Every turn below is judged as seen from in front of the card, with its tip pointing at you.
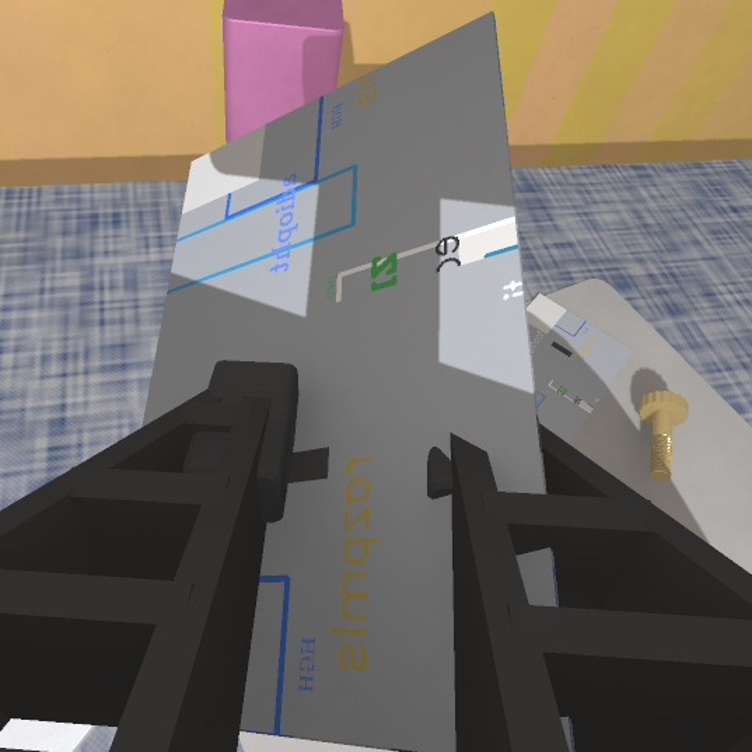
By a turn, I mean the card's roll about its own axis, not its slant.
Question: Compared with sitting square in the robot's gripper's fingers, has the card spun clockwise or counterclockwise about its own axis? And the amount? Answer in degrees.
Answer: clockwise, 30°
